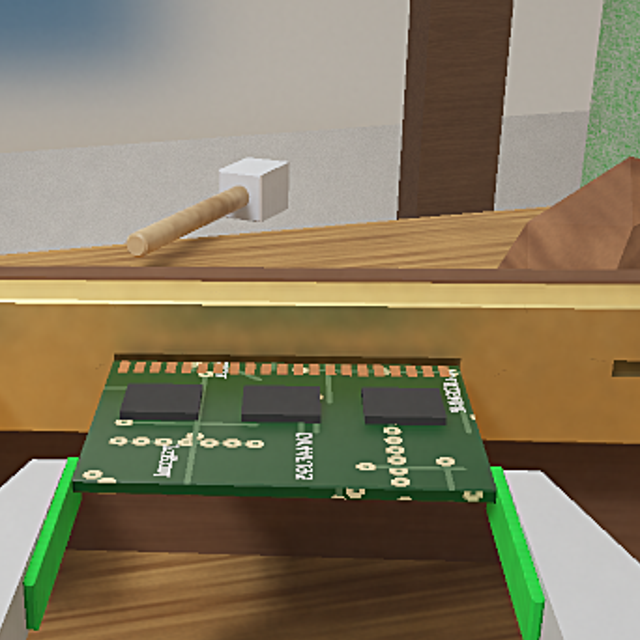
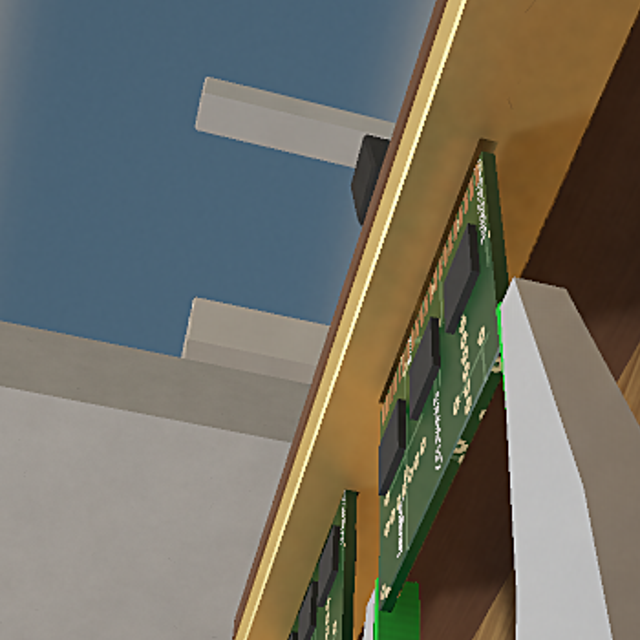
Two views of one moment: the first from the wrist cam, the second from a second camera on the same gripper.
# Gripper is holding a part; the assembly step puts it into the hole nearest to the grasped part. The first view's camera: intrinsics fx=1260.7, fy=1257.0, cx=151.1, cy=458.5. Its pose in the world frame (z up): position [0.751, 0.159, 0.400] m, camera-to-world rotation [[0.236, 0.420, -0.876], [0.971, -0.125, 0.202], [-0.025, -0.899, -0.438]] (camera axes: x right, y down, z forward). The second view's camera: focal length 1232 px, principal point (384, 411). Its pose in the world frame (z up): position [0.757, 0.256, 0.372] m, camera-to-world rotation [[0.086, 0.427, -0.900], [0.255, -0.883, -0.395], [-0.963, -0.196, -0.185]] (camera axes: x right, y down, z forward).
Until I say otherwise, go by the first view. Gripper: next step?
It's lined up and straight, so slide it straight in.
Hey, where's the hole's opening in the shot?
(285, 363)
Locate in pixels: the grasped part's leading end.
(283, 368)
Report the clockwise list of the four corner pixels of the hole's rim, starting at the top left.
(114, 353), (461, 358), (459, 374), (114, 369)
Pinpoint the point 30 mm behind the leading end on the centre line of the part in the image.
(281, 473)
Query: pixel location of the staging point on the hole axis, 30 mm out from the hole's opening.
(282, 466)
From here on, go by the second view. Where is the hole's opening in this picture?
(432, 284)
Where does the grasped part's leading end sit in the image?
(432, 294)
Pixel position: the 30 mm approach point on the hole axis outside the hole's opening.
(439, 453)
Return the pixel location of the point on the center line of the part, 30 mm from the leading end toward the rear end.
(438, 466)
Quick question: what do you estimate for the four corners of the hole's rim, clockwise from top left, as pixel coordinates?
(479, 137), (498, 142), (393, 405), (378, 402)
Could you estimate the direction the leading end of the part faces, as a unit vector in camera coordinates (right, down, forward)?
[0.00, -0.70, 0.72]
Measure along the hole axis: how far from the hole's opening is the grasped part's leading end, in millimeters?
1.8 mm
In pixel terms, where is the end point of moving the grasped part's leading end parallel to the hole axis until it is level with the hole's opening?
(431, 285)
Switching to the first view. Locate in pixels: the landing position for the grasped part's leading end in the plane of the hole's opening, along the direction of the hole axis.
(283, 363)
